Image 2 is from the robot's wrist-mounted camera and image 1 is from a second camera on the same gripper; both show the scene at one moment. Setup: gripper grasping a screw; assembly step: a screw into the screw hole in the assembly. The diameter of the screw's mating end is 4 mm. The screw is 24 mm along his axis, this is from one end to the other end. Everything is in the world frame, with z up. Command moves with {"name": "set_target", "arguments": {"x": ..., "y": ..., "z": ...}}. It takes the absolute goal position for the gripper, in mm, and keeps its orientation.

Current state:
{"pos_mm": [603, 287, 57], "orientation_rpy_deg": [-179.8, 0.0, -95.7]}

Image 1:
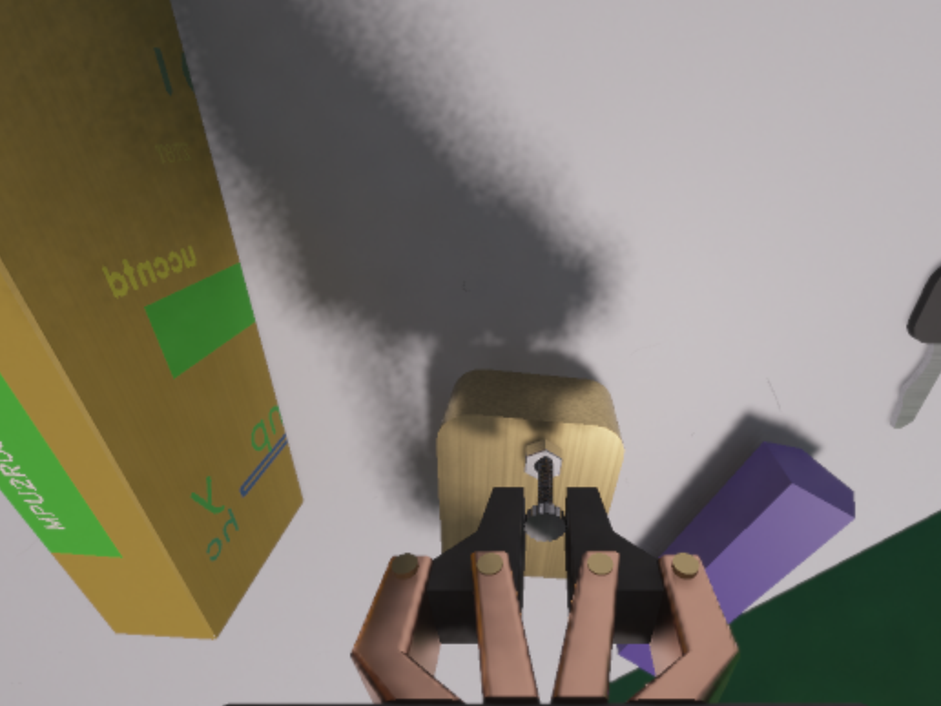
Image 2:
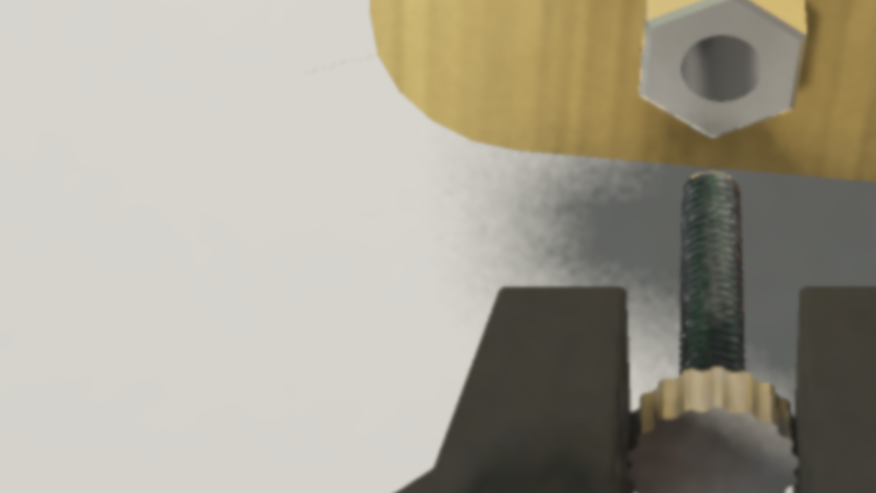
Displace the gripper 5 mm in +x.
{"name": "set_target", "arguments": {"x": 608, "y": 287, "z": 57}}

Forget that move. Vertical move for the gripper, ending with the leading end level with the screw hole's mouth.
{"name": "set_target", "arguments": {"x": 603, "y": 287, "z": 52}}
